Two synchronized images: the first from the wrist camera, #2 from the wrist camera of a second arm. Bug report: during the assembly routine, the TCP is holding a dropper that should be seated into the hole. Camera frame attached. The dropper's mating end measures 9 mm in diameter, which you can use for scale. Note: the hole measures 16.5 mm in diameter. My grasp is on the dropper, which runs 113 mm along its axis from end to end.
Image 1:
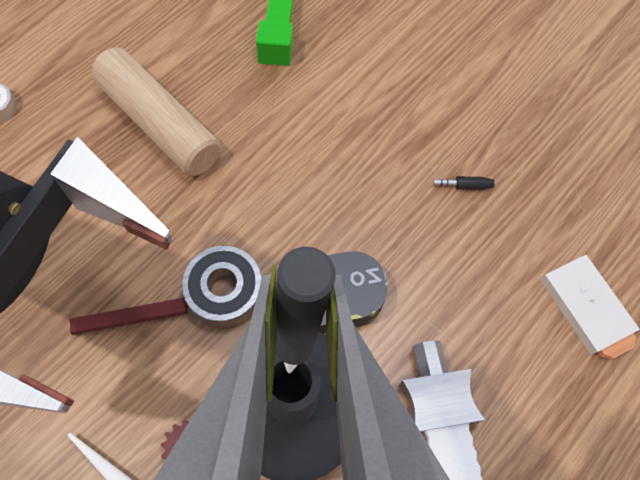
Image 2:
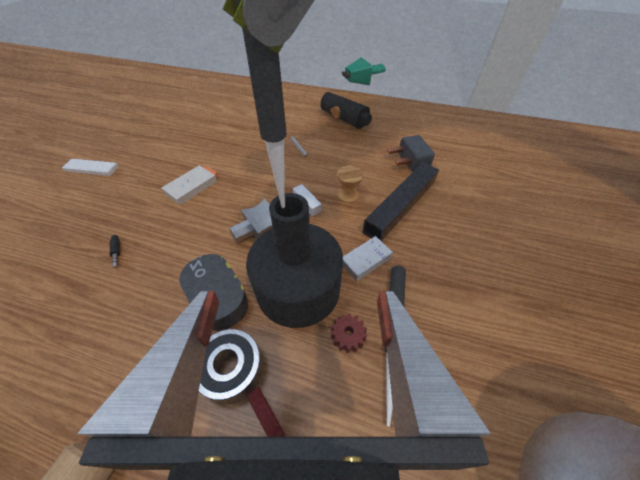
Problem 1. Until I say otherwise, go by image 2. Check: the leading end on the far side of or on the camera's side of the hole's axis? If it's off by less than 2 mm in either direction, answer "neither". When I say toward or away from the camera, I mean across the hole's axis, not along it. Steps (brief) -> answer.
Leading end at [283, 206], hole at [289, 206]
Gap along the axis ≈ 1.6 mm
Pushed straight in, it lands at [283, 208]
Its miss has a component of 1.6 px towards the camera
Scale that way ≈ 1.25 px/mm
Offset = 1.6 / 1.25 = 1.3 mm
Answer: neither

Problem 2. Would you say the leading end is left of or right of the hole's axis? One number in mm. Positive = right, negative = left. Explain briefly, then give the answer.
Leading end at [283, 206], hole at [289, 206]
Gap along the axis ≈ 1.6 mm
Pushed straight in, it lands at [283, 208]
Its miss has a component of 5.7 px left
Scale that way ≈ 1.76 px/mm
Offset = 5.7 / 1.76 = 3.2 mm
Answer: -3.2

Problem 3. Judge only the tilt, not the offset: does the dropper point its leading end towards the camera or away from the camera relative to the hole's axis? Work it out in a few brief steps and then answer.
If it were straight, the dropper would be seen about 45° from end-on
It's seen about 48° from end-on
Its rear end leans 48 - 45 = 3° away from the camera, so its leading end points towards the camera
Answer: towards
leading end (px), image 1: [289, 370]
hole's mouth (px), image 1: [290, 380]
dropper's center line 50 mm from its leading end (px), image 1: [294, 341]
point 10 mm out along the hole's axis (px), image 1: [289, 375]
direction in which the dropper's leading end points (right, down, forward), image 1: [-0.05, 0.37, 0.93]
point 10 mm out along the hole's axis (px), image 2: [287, 193]
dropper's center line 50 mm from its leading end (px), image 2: [272, 122]
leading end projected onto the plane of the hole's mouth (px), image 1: [289, 371]

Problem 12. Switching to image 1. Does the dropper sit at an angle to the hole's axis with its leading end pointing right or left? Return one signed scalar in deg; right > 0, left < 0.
-3

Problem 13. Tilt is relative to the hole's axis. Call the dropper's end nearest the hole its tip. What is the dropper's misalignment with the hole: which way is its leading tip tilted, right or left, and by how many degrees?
Left, 3 degrees

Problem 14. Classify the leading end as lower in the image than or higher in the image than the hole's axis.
higher

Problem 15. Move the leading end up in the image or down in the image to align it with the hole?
down
